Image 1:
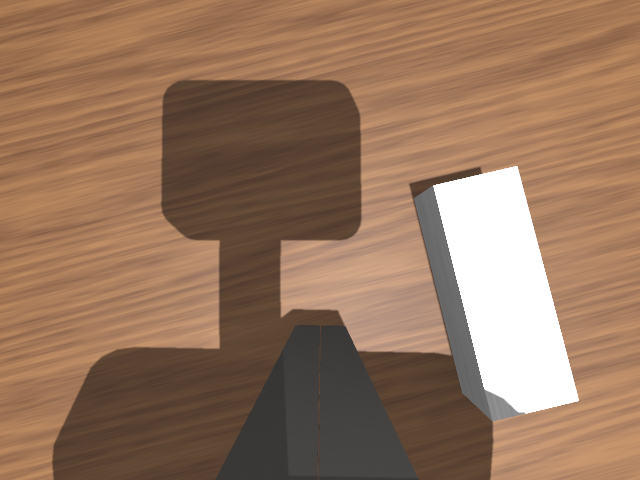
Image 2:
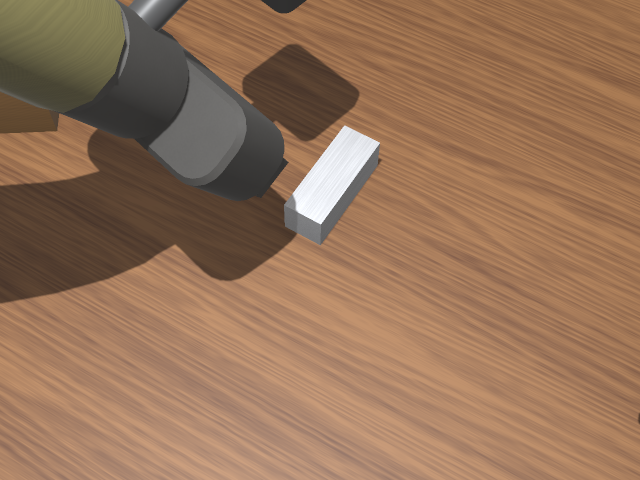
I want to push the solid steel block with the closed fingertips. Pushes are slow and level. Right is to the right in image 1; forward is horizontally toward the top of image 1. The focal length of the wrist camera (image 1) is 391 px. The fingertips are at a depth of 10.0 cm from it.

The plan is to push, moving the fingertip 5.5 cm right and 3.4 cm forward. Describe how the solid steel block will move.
It slides, and turns clockwise by about 45° (seen from above).

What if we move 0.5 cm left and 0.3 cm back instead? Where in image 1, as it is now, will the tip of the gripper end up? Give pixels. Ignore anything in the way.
[301, 340]
